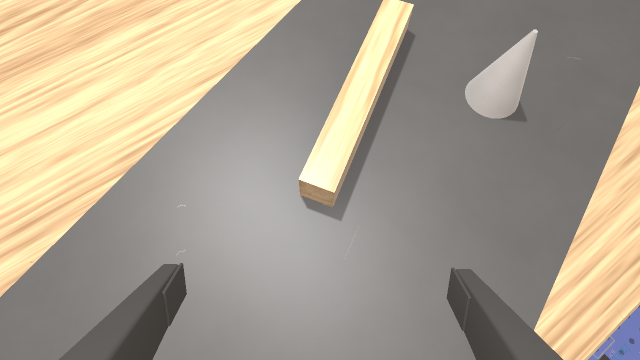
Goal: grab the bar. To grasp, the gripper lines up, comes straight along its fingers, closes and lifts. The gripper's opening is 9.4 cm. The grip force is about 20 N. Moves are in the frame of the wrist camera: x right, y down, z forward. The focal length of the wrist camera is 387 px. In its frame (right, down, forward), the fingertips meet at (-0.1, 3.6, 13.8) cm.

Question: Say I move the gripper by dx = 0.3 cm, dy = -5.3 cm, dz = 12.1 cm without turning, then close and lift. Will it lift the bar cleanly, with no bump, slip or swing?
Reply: Yes

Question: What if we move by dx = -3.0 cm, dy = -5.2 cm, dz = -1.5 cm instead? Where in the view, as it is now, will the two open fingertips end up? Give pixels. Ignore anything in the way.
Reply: (73, 126) and (370, 132)
